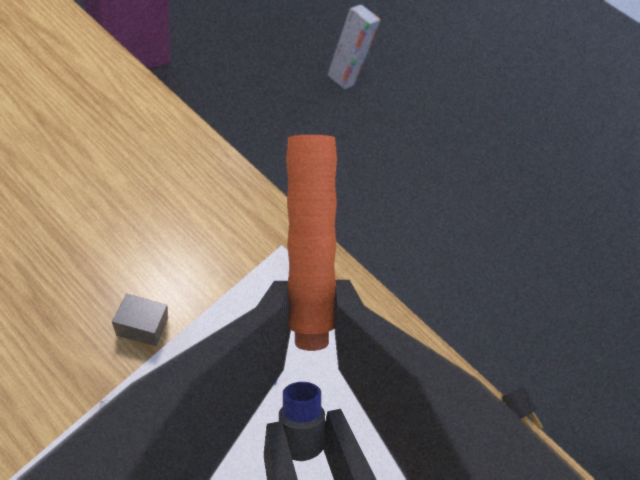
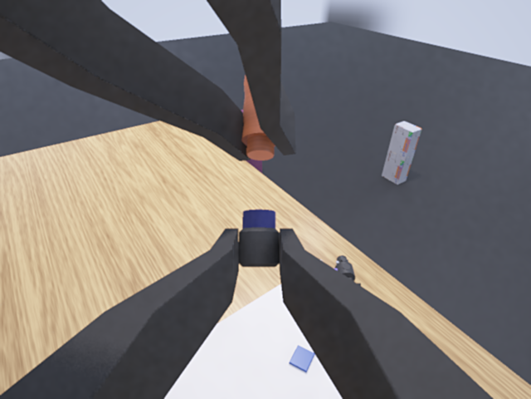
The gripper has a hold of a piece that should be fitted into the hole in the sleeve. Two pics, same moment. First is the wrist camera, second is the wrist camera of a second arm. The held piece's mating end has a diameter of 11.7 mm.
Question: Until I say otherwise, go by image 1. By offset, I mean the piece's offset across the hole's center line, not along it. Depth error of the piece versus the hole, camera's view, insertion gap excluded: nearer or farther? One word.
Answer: nearer
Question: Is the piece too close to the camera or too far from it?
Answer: Too close
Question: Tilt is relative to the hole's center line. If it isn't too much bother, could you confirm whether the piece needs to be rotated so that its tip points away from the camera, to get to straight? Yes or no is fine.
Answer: Yes
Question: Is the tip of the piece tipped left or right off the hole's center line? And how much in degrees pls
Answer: 0.8° right
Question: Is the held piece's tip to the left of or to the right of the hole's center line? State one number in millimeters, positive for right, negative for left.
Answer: 3.3
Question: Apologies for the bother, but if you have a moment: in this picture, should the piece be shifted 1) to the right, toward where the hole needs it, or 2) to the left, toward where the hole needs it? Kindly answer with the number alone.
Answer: 2
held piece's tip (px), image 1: (311, 344)
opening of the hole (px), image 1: (302, 391)
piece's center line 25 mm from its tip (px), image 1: (311, 273)
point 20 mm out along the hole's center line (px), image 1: (302, 342)
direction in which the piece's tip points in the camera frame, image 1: [0.00, 0.99, 0.12]
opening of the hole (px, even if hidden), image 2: (259, 211)
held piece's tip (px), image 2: (260, 155)
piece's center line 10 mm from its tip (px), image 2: (260, 134)
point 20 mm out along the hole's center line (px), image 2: (259, 167)
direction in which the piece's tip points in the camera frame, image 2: [-0.02, 0.97, -0.26]
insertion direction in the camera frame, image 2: [0.00, 0.99, -0.16]
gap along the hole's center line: 22.9 mm
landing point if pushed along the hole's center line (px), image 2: (260, 208)
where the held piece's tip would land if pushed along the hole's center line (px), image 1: (310, 404)
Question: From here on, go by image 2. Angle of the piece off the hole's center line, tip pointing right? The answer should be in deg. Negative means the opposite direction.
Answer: -1.0
